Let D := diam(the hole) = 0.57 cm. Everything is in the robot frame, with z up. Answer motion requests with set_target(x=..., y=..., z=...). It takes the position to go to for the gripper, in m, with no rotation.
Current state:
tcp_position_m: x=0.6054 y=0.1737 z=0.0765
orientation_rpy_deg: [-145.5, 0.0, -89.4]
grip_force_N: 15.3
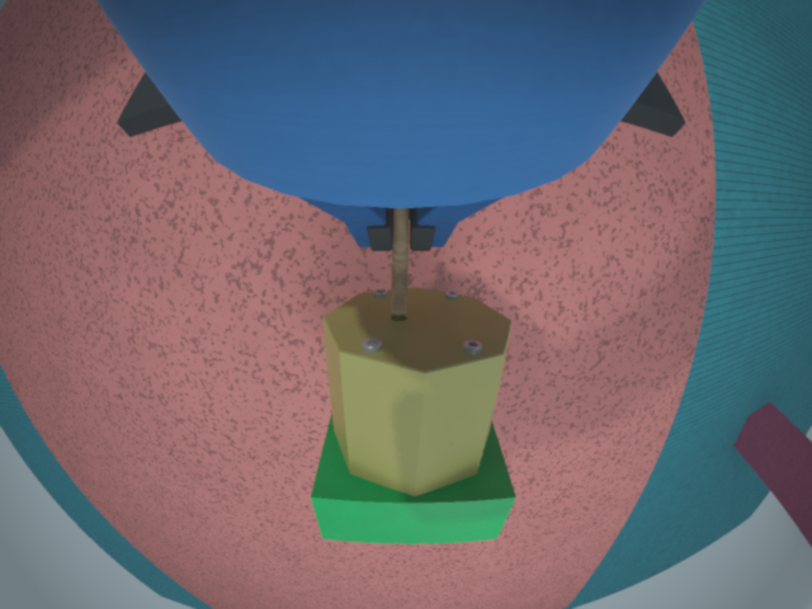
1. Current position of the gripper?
x=0.6054 y=0.1737 z=0.0765
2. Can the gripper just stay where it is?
set_target(x=0.6054, y=0.1737, z=0.0765)
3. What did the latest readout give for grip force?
15.3 N
